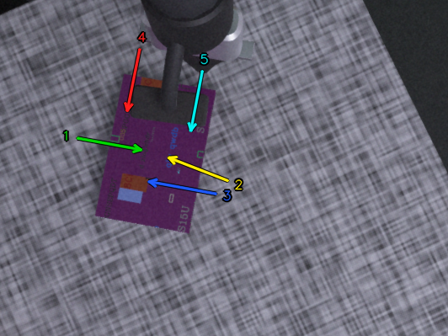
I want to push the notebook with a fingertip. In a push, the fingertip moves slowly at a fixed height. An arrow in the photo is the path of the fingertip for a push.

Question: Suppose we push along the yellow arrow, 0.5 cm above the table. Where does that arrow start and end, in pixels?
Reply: From (227, 180) to (169, 157)

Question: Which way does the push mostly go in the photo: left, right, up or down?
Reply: left

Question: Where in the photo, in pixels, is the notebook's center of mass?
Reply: (156, 153)

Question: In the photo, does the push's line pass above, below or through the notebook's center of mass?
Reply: Through it

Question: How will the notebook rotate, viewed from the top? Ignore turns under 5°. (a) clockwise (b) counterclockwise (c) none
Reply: c
